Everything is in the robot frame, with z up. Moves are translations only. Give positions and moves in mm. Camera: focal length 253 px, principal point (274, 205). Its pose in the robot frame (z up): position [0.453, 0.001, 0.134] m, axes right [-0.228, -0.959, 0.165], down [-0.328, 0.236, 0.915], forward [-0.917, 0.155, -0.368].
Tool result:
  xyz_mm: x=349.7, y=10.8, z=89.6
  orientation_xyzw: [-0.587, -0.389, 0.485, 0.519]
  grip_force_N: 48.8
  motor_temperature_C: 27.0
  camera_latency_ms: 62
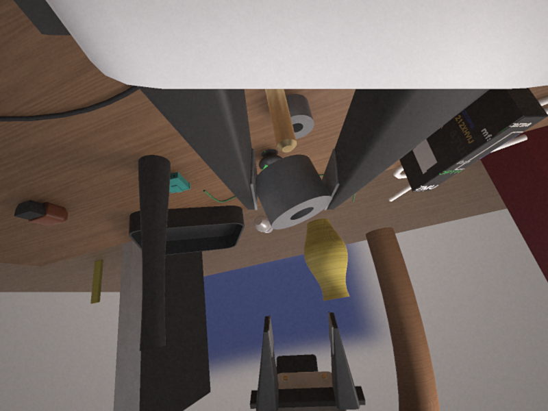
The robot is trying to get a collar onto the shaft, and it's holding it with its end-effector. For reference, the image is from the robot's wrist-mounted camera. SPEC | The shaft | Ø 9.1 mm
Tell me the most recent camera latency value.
62 ms

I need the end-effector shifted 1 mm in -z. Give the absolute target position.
x=349.7, y=10.8, z=88.6
